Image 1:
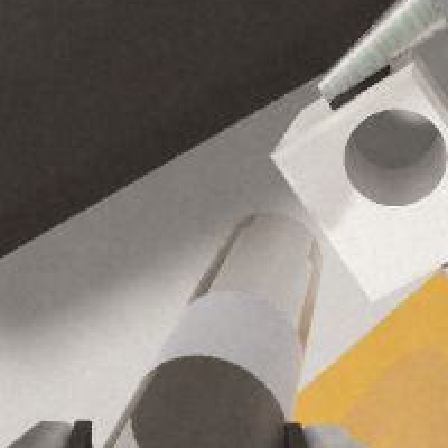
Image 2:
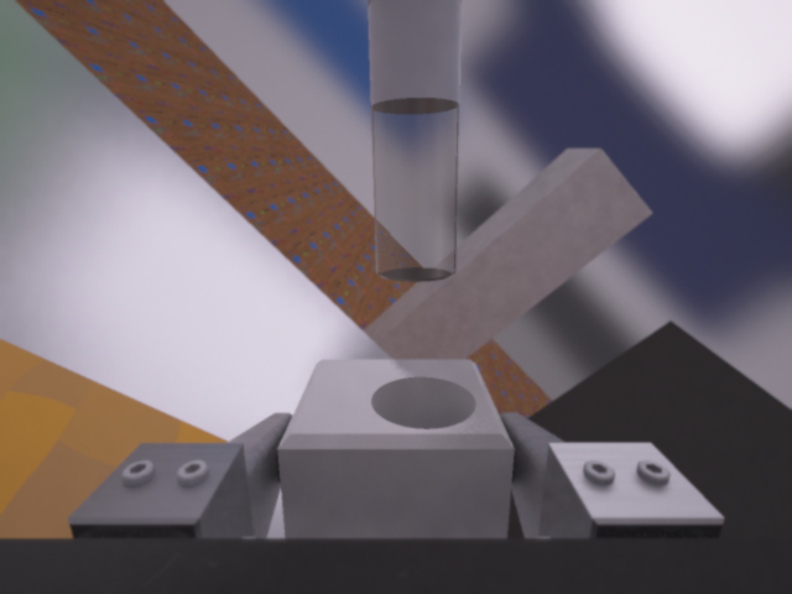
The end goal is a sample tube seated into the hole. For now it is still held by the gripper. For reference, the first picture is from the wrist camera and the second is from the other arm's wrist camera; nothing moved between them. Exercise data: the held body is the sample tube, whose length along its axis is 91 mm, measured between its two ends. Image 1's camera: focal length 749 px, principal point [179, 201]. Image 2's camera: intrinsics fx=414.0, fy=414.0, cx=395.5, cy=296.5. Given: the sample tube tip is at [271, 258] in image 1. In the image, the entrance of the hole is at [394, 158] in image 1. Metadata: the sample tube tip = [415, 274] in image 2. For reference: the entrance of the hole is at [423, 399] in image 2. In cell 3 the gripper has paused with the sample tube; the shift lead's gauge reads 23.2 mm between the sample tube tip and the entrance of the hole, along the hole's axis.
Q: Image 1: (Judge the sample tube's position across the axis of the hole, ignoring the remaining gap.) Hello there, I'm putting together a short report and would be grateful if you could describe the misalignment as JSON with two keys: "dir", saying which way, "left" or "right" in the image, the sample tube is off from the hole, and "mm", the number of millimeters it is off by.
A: {"dir": "left", "mm": 22}
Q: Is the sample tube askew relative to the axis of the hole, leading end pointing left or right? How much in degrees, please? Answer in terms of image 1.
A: Left, 1°
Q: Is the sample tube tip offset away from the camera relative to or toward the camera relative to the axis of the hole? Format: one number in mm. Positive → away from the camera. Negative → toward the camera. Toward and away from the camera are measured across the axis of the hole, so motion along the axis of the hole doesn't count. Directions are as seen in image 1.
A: 24
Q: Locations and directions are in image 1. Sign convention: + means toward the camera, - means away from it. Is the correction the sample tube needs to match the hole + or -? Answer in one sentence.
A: The correction is +.
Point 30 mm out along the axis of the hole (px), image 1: [395, 190]
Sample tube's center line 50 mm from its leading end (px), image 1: [230, 365]
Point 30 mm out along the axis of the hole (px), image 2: [425, 274]
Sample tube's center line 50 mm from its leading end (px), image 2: [415, 89]
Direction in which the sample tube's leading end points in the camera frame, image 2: [0.02, 0.97, 0.25]
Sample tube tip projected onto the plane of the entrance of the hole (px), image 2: [415, 347]
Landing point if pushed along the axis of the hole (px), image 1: [284, 227]
